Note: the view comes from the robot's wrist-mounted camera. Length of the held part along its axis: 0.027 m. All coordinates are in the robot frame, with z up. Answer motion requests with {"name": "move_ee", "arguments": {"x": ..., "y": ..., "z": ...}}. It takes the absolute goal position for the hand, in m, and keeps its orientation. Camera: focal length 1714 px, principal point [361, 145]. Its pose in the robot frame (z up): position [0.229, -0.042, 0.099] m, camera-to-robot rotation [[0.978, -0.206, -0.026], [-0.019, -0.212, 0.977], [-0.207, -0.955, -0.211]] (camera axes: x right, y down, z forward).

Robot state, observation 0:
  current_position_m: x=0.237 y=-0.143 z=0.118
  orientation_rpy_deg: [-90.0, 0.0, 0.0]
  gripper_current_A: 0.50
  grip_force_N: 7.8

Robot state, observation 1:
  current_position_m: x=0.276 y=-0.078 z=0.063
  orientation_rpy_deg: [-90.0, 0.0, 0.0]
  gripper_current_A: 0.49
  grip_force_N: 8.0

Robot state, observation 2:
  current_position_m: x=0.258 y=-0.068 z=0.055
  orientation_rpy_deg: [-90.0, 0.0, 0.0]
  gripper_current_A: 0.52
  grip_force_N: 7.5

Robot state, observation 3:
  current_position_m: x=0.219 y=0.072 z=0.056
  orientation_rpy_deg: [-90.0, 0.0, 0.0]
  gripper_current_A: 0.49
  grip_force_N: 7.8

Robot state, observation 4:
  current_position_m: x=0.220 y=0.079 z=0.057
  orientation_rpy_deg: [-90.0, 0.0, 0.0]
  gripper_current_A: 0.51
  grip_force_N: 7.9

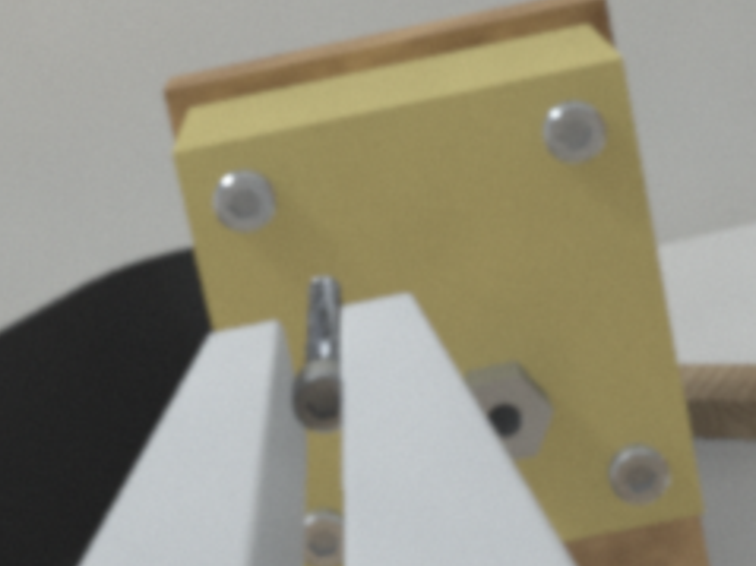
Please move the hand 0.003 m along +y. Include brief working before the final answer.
Now at x=0.220 y=0.079 z=0.057
Move by x=0.000 y=0.003 z=0.000
x: 0.220 + 0.000 = 0.220
y: 0.079 + 0.003 = 0.082
z: 0.057 + 0.000 = 0.057
=> {"name": "move_ee", "arguments": {"x": 0.220, "y": 0.082, "z": 0.057}}
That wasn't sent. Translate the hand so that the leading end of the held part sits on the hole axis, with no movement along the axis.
{"name": "move_ee", "arguments": {"x": 0.233, "y": 0.079, "z": 0.041}}
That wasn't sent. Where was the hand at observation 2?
x=0.258 y=-0.068 z=0.055
